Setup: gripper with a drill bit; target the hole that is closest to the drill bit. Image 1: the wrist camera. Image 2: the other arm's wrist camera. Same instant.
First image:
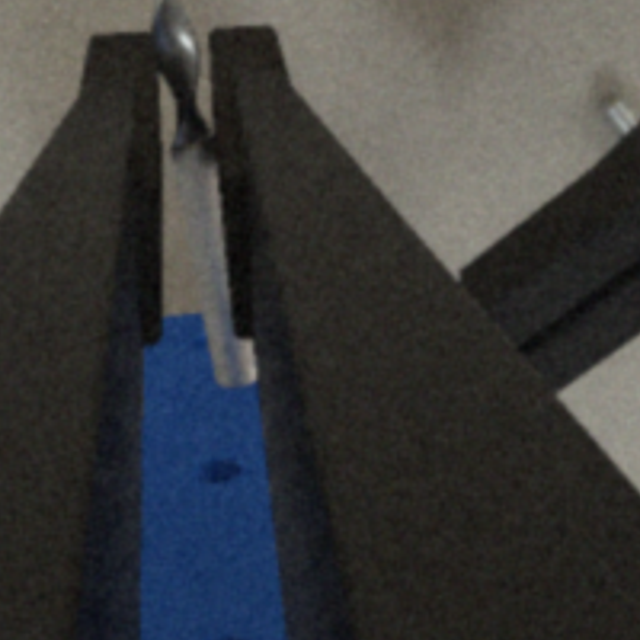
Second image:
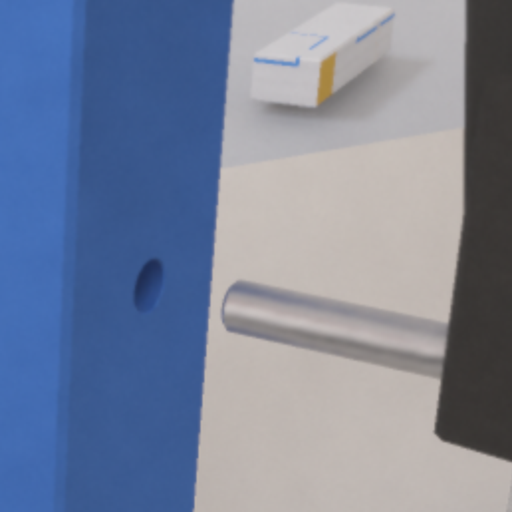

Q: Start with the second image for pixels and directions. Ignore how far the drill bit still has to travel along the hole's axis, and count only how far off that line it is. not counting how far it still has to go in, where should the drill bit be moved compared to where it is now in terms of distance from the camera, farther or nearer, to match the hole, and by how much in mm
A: farther, 3.2 mm
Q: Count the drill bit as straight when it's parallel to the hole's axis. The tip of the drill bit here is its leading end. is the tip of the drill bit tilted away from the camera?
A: no
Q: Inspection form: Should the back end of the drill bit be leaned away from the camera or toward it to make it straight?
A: The back end should be leaned 5° toward the camera.
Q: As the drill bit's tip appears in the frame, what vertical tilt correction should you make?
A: Tip tilted up
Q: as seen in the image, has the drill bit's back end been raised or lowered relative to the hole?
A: it's been raised.
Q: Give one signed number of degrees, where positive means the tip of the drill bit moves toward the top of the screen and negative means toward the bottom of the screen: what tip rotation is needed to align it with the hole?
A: 2
